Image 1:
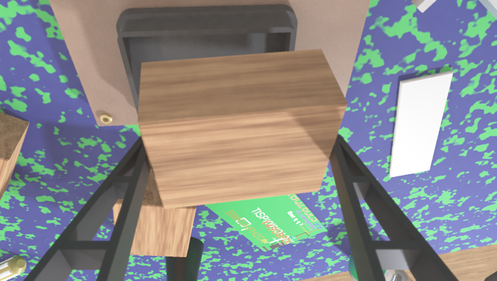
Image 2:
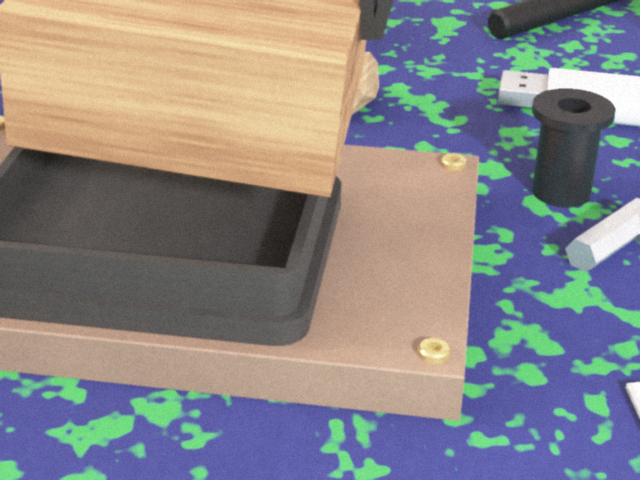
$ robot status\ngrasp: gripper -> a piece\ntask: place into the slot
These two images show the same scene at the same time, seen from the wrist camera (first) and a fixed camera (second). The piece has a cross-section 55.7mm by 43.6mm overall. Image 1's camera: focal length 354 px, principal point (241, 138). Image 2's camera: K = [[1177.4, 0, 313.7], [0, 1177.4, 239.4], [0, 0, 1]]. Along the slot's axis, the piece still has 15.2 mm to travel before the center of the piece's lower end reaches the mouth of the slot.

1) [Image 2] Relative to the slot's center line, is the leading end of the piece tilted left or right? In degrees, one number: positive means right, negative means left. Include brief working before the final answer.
Leading end at (197, 108)
20 mm back along its center line: (200, 8)
If it were straight, that would be at (192, 4)
The difference has a component of 6.7 px right
At about 5.8 px/mm, that's 6.7 / 5.8 = 1.2 mm
Its back end leans asin(1.2 / 20) = 3° that way, so its leading end points left
So: -3
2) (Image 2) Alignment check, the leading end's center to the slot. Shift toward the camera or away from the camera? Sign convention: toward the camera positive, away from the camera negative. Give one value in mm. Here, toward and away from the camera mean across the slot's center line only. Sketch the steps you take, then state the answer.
Image 2: leading end at (197, 108), slot at (153, 186)
Image 1: leading end at (233, 105), slot at (211, 88)
Let g be the gap along the axis, d the offset away from image 2's camera, and s the offset to the right in image 2
s ≈ 8.9 mm
In image 2 it looks 13.7 mm out along the axis: 0.87 g + 0.5 d - 0.01 s = 13.7
In image 1 it looks 5.8 mm out along the axis: 0.6 g - 0.76 d - 0.27 s = 5.8
Solving: g = 15.2 mm, d = 1.2 mm
So: 1.2
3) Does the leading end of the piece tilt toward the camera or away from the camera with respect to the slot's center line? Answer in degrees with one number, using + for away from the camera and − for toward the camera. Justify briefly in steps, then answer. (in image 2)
Leading end at (197, 108)
20 mm back along its center line: (200, 8)
If it were straight, that would be at (192, 4)
The difference has a component of 4.1 px toward the camera
At about 2.14 px/mm, that's 4.1 / 2.14 = 1.9 mm
Its back end leans asin(1.9 / 20) = 5° that way, so its leading end points away from the camera
So: 5
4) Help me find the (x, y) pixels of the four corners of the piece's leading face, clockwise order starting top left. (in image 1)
(143, 62), (318, 49), (300, 137), (165, 150)
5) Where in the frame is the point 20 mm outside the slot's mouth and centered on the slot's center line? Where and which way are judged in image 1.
(211, 122)
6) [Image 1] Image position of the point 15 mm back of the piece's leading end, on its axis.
(239, 137)
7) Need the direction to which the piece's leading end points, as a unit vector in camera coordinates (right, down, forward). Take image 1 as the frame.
[-0.14, -0.75, 0.65]
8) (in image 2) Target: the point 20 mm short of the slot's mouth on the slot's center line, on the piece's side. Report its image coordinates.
(146, 89)
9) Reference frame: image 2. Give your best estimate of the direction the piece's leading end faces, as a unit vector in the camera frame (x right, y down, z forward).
[-0.08, 0.79, 0.61]
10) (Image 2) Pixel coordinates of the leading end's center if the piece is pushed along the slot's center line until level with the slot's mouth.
(200, 180)
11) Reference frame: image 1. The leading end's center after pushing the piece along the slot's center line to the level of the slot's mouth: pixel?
(232, 80)
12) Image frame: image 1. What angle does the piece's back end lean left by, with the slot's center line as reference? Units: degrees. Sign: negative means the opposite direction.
-5
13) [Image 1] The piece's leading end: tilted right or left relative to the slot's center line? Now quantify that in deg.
5 deg left
